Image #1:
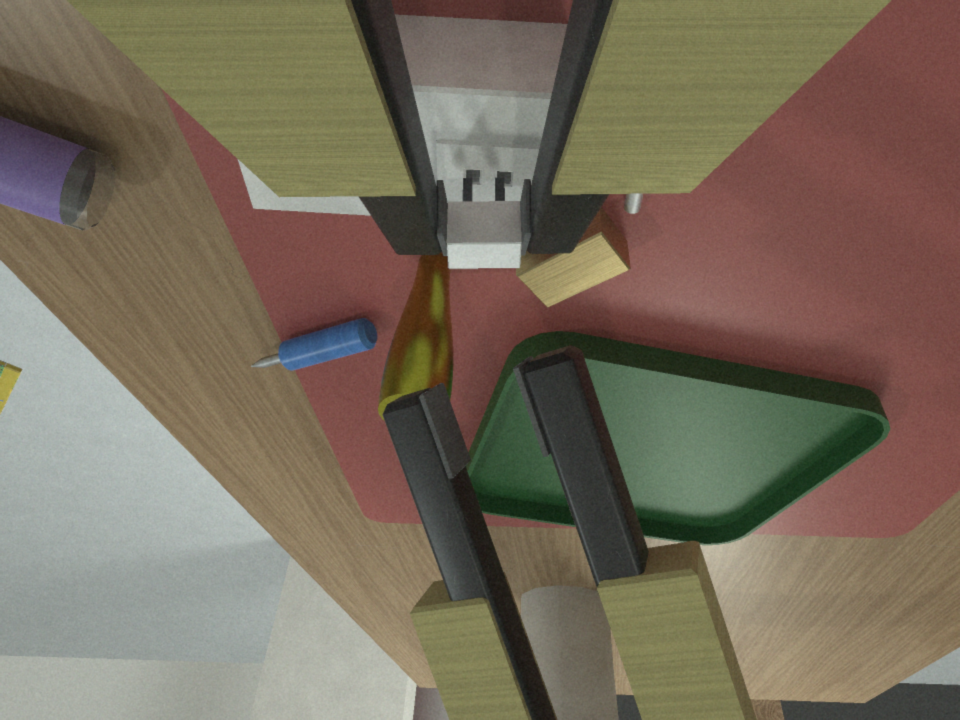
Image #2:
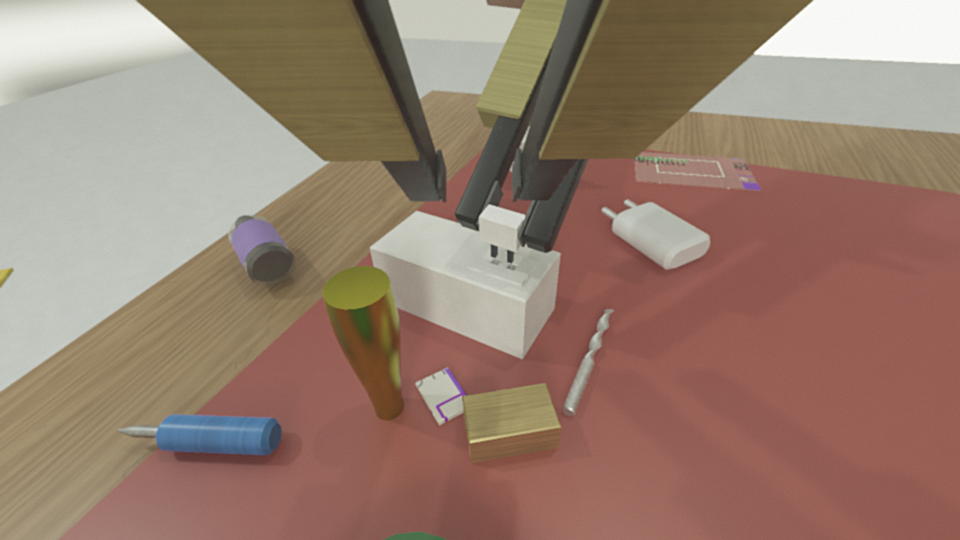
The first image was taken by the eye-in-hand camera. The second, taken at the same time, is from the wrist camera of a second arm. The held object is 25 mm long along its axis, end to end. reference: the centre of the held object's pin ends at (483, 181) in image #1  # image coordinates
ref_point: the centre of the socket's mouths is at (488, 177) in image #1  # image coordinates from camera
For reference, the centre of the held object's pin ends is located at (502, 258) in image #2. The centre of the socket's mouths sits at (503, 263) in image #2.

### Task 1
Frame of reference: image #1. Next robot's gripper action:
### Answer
Swing the held object's tail end 3.9 degrees left and 7.0 degrees toward the camera, pivoting on its leading end. Roll it 2.0 degrees clockwise, as seen from its tail end. Shift the held object 1 mm right. Then guide it straight in.
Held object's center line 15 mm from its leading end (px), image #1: (484, 225)
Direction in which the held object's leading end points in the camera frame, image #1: [0.00, -0.86, 0.51]
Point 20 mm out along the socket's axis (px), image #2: (504, 226)
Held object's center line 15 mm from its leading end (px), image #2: (502, 233)
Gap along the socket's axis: 2 mm
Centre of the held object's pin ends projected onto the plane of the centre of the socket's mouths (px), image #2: (502, 262)
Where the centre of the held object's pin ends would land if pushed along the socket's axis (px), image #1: (484, 175)
